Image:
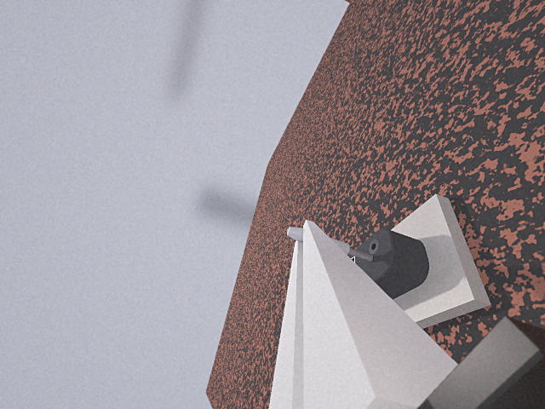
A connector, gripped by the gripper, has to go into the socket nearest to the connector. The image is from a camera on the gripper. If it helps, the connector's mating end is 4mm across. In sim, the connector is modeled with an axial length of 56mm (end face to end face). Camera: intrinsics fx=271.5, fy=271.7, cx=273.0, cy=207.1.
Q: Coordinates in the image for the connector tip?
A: x=372, y=258
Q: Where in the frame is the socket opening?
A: x=373, y=246
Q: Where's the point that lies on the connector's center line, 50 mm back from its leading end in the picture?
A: x=298, y=234
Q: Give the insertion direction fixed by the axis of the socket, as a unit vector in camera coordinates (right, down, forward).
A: [0.93, 0.31, 0.17]
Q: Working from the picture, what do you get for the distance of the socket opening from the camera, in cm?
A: 18.6 cm
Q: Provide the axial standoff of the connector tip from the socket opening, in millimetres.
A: 0.2 mm
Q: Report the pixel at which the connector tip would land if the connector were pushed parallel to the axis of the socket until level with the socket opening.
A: x=372, y=258
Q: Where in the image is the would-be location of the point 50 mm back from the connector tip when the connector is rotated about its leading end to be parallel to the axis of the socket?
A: x=298, y=235
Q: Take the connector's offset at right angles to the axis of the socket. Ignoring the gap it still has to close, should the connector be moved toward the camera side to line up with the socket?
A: No
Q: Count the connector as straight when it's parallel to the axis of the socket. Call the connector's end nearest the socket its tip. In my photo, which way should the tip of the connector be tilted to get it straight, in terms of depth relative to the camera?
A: Away from the camera
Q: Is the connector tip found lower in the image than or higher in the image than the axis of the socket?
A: lower
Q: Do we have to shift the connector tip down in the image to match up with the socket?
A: no
